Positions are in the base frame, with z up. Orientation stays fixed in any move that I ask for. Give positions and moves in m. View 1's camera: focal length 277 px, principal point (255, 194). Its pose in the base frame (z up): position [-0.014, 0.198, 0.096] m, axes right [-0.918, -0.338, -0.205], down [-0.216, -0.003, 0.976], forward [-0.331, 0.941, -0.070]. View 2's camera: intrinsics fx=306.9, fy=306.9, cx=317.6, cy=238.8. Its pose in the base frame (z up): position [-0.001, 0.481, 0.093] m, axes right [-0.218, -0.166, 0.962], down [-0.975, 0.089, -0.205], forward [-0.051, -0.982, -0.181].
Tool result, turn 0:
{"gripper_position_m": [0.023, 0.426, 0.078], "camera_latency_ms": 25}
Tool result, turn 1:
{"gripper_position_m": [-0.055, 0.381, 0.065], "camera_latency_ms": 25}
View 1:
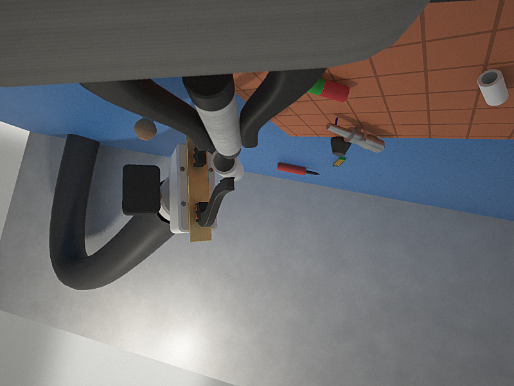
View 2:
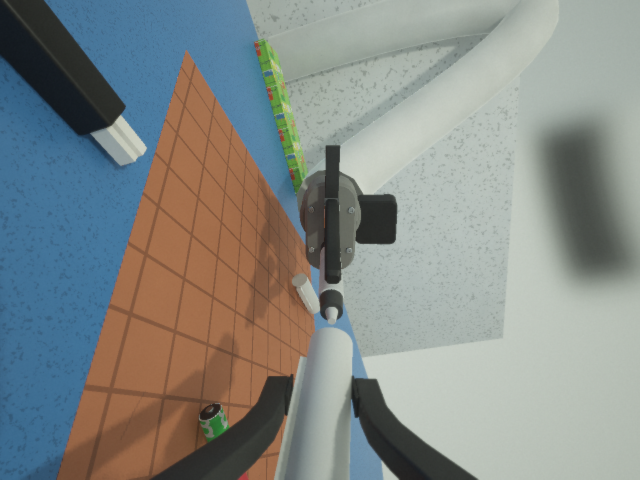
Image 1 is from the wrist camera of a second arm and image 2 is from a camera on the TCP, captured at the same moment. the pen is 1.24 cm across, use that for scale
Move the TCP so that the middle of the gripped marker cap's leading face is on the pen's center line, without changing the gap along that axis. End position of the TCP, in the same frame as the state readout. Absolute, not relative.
[-0.061, 0.379, 0.064]
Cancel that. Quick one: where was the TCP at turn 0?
[0.023, 0.426, 0.078]
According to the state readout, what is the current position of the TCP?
[-0.055, 0.381, 0.065]
